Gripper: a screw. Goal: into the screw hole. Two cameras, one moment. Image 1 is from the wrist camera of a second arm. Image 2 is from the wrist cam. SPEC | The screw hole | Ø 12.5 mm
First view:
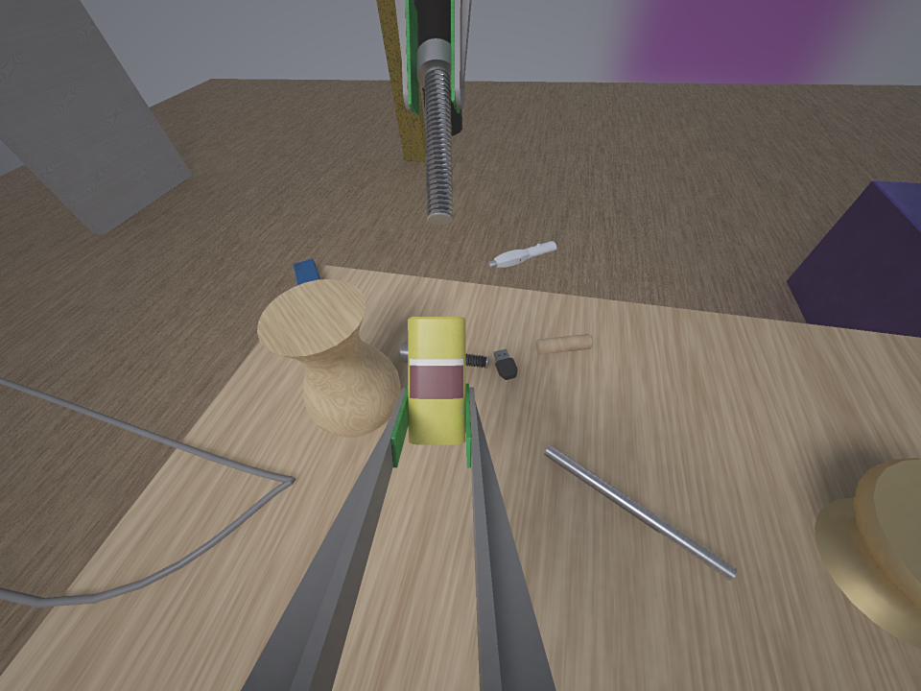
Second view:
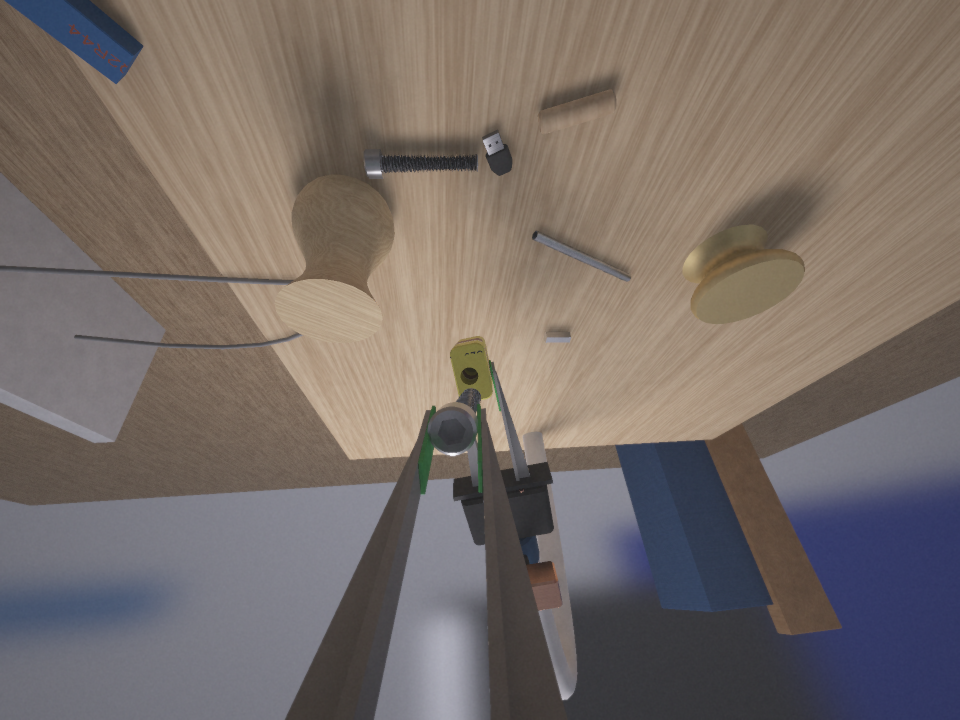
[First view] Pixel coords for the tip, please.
(440,220)
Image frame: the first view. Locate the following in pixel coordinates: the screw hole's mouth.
(435,318)
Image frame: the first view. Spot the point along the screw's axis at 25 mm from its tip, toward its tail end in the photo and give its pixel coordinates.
(438,166)
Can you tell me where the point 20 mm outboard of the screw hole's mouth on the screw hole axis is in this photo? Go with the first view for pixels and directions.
(434,275)
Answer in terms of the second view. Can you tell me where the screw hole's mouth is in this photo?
(469,376)
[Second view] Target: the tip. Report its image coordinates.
(471,397)
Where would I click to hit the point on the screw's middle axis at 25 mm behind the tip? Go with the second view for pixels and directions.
(466,405)
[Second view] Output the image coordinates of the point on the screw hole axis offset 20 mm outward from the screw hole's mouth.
(467,382)
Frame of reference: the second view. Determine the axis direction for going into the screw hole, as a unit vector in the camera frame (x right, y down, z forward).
[0.02, -0.15, 0.99]
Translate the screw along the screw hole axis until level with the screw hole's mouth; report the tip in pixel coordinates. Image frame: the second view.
(474,381)
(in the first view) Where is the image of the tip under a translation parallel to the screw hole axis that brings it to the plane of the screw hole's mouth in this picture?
(440,318)
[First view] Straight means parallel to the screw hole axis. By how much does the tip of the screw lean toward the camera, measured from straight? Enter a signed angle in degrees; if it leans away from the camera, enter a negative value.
6°
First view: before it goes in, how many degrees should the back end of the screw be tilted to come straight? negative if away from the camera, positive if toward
+6°
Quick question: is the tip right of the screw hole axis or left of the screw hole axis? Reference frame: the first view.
right
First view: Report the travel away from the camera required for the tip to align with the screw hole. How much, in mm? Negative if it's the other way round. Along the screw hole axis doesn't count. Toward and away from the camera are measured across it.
4.9
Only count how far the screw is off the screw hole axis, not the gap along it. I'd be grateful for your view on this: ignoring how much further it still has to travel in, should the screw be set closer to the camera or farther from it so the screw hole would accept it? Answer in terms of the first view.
farther
